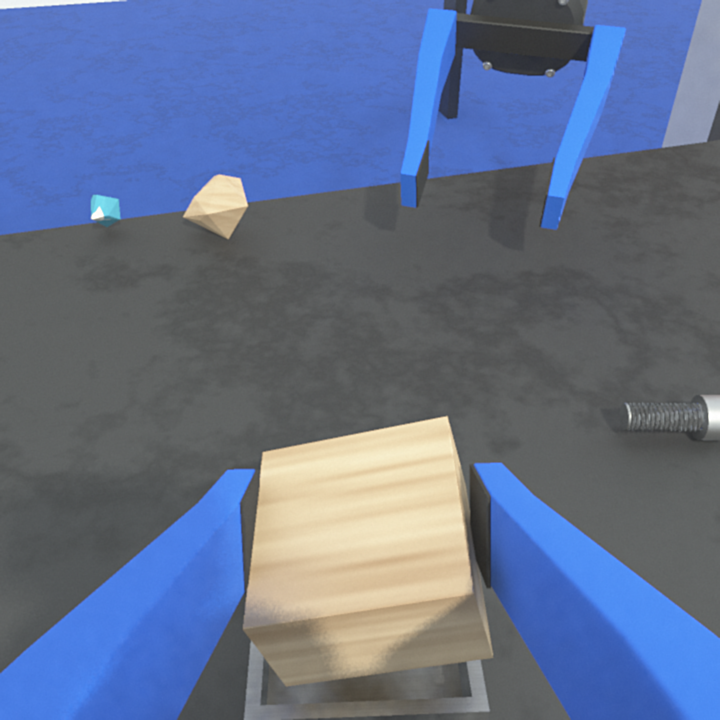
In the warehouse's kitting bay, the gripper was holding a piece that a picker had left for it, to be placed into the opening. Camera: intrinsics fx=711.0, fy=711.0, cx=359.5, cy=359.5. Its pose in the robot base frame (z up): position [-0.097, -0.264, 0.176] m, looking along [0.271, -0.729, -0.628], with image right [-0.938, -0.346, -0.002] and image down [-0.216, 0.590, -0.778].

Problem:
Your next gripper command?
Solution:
Swing the piece's back end 15° to the right and 3° further from the camera, pivoting on its lower end. Move the piece 5.0 mm to the left. Then slide it straight in.
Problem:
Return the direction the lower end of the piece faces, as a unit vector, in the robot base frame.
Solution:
[-0.22, -0.13, -0.97]
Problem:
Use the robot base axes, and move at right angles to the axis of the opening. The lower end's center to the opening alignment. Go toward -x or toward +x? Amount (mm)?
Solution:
4.6 mm +x
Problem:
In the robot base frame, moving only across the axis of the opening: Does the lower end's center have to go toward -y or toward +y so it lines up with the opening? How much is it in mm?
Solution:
1.9 mm +y
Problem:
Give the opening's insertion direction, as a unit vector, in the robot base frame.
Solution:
[0.00, 0.00, -1.00]
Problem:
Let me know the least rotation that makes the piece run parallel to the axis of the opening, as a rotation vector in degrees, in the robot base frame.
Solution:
[8, -13, 0]
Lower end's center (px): (383, 578)
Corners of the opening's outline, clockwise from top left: (272, 531), (444, 525), (472, 697), (260, 705)
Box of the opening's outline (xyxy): [260, 525, 472, 705]
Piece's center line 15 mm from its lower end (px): (367, 543)
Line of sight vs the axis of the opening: 32°
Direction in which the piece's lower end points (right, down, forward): [0.26, 0.72, 0.64]
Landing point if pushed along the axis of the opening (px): (382, 605)
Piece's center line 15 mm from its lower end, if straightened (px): (384, 539)
